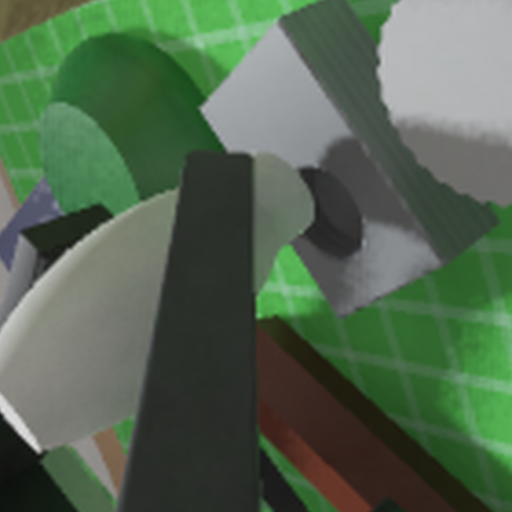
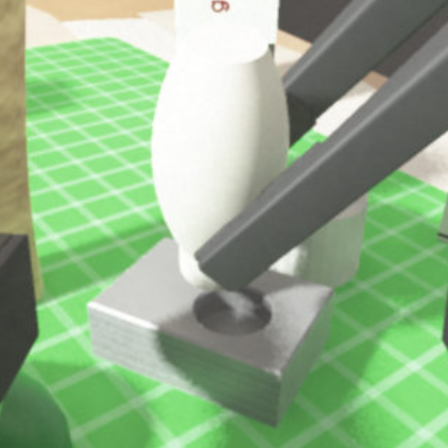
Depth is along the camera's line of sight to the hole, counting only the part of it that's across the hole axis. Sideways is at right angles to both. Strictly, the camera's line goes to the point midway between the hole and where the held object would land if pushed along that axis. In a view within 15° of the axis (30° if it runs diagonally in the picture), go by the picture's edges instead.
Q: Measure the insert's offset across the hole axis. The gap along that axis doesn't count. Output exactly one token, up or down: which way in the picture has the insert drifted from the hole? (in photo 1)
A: up

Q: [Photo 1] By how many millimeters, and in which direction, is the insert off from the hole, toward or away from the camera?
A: 4 mm toward the camera

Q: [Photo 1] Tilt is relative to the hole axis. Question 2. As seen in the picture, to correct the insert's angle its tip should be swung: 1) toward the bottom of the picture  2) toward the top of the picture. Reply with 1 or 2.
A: 1

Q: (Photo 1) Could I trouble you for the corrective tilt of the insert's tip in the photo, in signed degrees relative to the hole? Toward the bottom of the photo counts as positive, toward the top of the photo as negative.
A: +7°

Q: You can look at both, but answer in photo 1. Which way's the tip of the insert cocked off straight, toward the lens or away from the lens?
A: Toward

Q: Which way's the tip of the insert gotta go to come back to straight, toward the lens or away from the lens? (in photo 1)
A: Away

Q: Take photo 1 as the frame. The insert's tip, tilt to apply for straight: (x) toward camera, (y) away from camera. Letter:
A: y
